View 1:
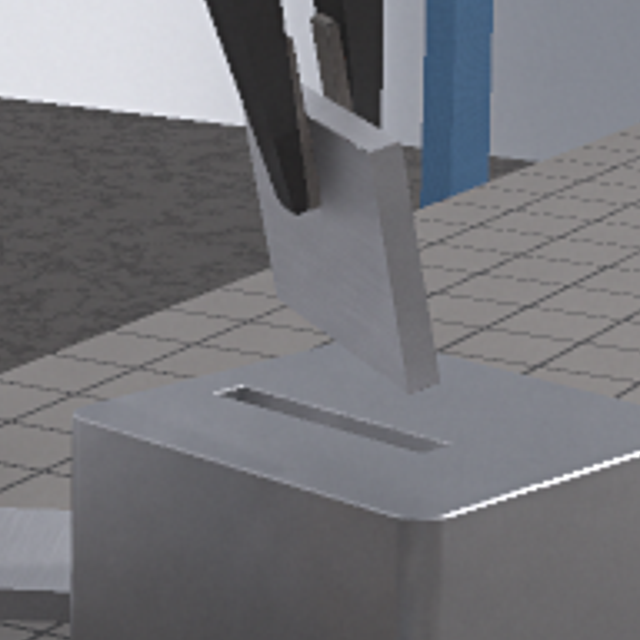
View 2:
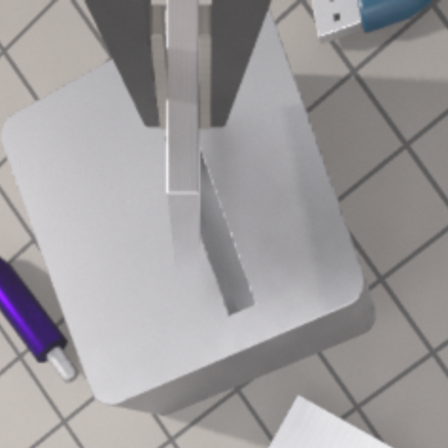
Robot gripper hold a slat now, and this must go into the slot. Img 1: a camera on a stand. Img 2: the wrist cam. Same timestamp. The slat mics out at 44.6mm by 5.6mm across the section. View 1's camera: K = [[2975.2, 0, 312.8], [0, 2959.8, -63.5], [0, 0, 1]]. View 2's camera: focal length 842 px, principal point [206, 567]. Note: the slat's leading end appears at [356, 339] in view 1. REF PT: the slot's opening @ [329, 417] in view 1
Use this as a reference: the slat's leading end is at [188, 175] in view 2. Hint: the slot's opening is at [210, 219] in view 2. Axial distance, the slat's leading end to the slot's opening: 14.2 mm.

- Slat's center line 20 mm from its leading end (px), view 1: [336, 227]
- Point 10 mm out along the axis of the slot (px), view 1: [330, 357]
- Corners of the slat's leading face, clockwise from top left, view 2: [175, 76], [200, 76], [200, 273], [175, 273]
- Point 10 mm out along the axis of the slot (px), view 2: [199, 207]
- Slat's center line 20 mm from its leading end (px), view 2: [185, 129]
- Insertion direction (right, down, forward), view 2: [0.25, -0.11, 0.96]
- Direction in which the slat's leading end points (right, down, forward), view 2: [0.00, 0.00, 1.00]
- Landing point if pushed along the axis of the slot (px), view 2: [204, 194]
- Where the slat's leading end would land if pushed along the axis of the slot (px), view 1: [354, 426]
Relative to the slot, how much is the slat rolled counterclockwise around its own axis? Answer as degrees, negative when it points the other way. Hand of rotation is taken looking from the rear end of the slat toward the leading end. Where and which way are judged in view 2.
-20
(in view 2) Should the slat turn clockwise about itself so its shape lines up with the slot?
No
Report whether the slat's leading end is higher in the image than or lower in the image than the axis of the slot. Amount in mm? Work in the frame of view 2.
5.9 mm higher
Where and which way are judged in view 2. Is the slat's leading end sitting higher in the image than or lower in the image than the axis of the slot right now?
Higher
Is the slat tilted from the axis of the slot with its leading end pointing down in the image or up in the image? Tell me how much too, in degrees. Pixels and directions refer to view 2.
7° down
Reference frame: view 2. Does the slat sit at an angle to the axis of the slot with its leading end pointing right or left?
Left
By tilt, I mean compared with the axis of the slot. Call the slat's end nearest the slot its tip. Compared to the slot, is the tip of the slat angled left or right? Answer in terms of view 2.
Left.
